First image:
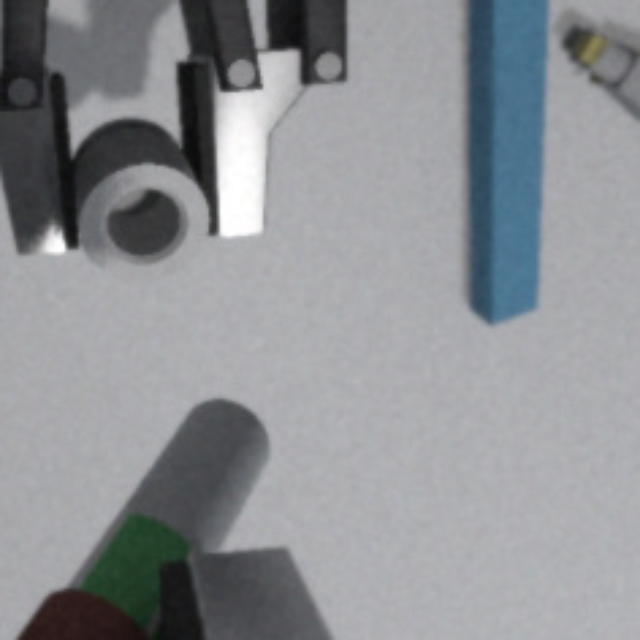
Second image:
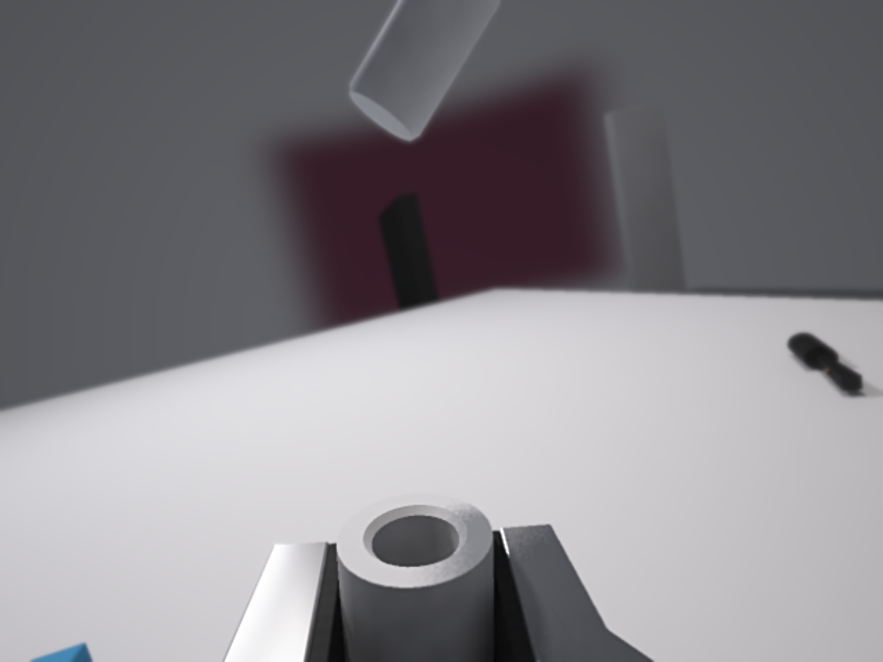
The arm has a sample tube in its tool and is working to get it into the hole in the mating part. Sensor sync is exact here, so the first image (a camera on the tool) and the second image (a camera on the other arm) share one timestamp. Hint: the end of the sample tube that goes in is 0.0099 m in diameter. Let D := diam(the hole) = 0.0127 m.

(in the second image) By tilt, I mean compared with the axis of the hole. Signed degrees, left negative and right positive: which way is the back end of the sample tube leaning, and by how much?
+34.4°

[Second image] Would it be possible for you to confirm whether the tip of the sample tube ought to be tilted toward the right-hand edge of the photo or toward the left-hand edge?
It ought to be tilted toward the right-hand edge.

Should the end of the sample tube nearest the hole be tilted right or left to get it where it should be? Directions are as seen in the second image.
right

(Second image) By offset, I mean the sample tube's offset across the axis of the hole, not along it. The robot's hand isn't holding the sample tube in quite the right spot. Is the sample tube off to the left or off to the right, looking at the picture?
It's off to the left.

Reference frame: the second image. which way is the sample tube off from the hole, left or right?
left

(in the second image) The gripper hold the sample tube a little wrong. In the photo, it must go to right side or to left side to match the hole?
Right side

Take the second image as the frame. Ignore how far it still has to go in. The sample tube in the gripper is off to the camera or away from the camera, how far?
To the camera, 1 mm.
